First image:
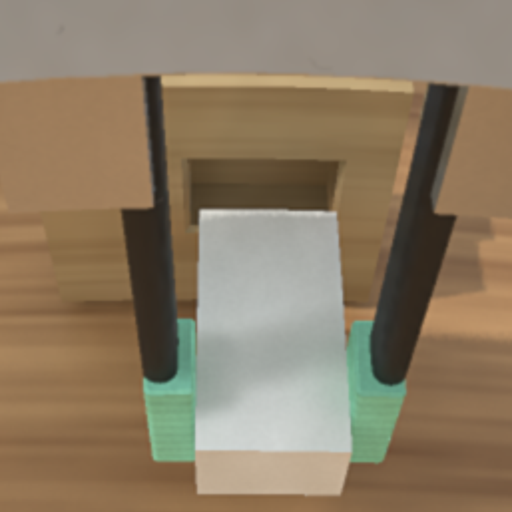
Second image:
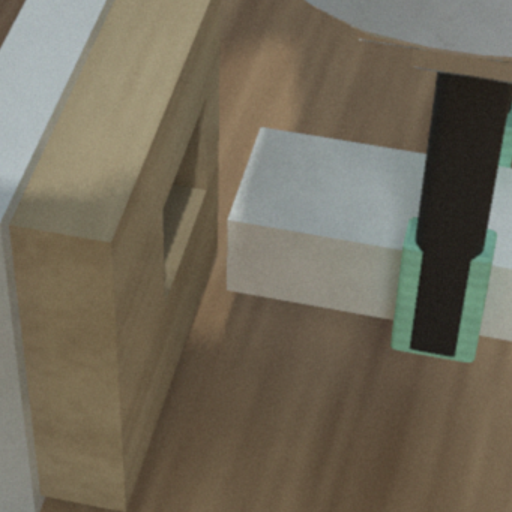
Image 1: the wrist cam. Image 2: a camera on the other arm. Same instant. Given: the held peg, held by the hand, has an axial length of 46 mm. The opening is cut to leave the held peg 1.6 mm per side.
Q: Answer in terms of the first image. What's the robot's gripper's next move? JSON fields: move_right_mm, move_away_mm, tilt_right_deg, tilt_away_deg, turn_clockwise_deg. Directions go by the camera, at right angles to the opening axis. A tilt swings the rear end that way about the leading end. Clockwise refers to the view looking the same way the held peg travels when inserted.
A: {"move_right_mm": -0.6, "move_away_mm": -0.4, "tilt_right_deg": 0, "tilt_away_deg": 0, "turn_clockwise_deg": 0}
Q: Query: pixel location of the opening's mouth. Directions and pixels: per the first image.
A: (262, 197)
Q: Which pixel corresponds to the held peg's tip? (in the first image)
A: (266, 238)
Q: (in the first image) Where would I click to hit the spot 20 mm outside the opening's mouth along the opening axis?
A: (264, 285)
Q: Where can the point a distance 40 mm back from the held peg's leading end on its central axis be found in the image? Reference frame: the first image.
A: (270, 441)
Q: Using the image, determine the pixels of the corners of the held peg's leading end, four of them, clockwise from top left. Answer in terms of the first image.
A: (199, 209), (336, 212), (328, 266), (201, 264)
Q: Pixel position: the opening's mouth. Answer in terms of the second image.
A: (185, 199)
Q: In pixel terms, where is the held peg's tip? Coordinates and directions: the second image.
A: (243, 208)
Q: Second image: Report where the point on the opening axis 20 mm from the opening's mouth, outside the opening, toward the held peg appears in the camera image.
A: (308, 219)
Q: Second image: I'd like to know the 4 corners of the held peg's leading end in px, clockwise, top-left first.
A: (260, 126), (258, 197), (226, 290), (227, 219)
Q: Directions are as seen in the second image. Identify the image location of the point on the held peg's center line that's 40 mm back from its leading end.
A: (493, 250)
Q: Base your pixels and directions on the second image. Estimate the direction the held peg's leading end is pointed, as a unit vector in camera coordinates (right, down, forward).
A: [-0.97, -0.18, 0.14]
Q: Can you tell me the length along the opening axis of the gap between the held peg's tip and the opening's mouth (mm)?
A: 9 mm
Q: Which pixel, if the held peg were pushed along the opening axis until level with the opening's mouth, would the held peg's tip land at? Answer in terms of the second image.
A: (186, 198)
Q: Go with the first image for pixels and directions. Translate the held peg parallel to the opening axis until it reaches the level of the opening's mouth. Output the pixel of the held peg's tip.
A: (265, 198)
